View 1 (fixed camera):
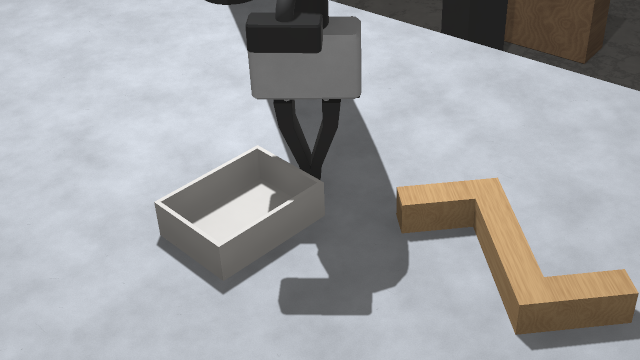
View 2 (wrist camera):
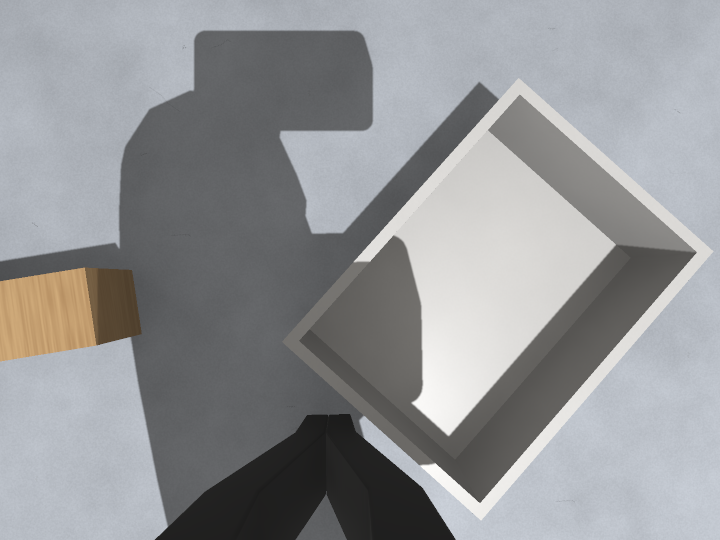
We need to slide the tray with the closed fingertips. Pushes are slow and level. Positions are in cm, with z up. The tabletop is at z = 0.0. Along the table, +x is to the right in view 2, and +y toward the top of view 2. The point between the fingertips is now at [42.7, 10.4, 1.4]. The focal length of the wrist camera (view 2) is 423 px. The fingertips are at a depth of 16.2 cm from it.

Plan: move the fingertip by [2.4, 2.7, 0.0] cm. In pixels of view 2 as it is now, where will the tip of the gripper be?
[392, 371]

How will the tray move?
It slides along with almost no turn.
